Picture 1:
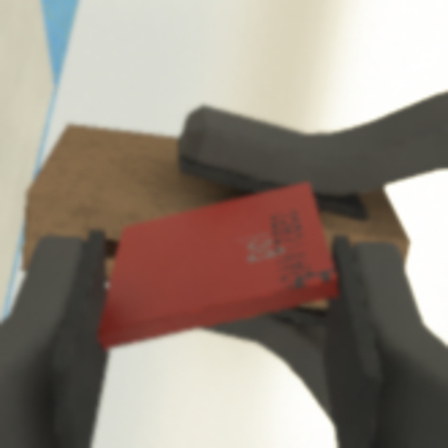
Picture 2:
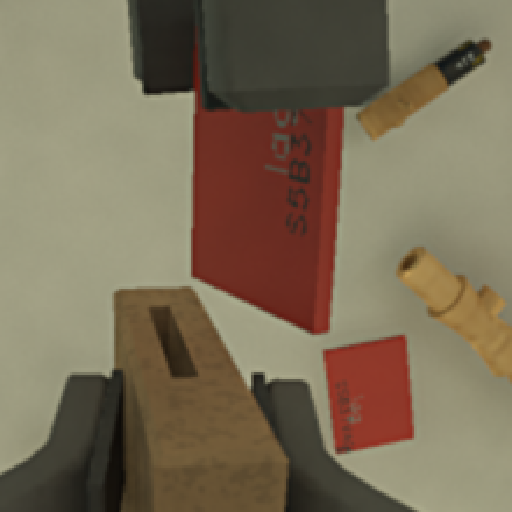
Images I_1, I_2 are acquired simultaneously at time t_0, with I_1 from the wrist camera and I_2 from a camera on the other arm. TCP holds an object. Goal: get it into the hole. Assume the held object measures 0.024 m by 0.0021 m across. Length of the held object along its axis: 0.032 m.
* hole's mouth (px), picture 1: (185, 258)
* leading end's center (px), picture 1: (217, 211)
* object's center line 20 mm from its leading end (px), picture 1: (217, 269)
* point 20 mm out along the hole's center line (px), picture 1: (179, 321)
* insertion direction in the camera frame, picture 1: [0.02, -0.38, 0.92]
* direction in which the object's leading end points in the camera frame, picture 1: [0.01, -0.38, 0.92]
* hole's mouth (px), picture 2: (170, 337)
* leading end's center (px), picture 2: (253, 302)
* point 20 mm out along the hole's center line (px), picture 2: (172, 162)
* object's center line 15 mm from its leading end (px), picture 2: (259, 167)
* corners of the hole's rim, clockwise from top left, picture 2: (147, 306), (169, 306), (199, 377), (171, 378)
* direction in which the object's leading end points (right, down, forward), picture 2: [-0.01, 0.90, 0.44]
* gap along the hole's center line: 5 mm
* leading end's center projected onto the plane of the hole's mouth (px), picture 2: (251, 345)
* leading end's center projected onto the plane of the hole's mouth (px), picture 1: (217, 199)

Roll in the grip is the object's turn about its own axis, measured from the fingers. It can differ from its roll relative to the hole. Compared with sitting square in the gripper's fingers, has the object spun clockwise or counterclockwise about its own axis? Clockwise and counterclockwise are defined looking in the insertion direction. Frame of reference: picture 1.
counterclockwise

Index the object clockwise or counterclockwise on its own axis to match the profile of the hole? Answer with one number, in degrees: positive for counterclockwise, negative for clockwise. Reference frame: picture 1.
-22

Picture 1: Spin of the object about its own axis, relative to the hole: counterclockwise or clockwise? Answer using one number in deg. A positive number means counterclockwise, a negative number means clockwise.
22

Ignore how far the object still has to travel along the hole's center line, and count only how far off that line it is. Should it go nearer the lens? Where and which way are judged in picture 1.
No

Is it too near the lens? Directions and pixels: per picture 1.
Yes

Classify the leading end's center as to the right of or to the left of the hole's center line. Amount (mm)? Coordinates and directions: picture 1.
4 mm right

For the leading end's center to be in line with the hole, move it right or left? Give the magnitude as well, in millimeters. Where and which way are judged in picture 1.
4 mm left
